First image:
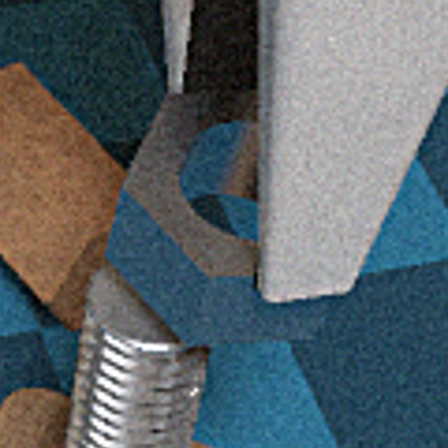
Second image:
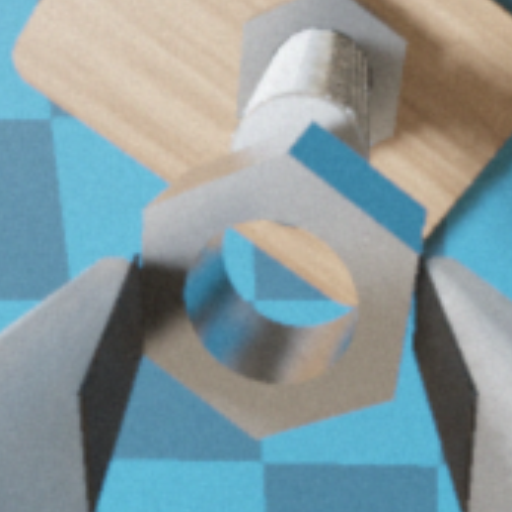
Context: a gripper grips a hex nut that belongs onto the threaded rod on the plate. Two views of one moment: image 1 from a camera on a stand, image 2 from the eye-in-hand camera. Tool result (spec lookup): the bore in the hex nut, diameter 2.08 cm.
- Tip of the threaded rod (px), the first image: (153, 297)
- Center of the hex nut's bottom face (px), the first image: (229, 251)
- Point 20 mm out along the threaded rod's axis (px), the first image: (170, 201)
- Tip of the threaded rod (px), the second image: (298, 162)
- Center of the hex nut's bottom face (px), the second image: (298, 254)
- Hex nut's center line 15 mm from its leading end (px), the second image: (273, 298)
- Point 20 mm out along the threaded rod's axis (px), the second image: (286, 206)
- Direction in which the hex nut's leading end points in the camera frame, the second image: [0.21, -0.36, 0.91]
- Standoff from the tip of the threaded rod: 7.2 mm
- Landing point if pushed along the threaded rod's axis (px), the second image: (301, 236)
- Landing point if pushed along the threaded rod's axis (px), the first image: (222, 284)
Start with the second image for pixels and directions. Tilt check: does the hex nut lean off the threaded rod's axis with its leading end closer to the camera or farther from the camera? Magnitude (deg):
Closer, 2°
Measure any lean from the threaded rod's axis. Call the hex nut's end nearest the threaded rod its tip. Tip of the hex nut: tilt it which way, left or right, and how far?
7° to the left
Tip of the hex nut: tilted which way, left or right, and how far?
7° to the right
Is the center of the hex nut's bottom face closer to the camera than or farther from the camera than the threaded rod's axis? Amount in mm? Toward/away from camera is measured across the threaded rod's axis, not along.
Farther, 10.4 mm
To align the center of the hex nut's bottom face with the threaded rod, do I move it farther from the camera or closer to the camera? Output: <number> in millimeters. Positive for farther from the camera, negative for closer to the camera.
-10.4
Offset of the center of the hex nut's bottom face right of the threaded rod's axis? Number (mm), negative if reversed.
+2.7
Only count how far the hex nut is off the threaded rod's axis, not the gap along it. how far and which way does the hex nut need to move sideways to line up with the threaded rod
2.7 mm left
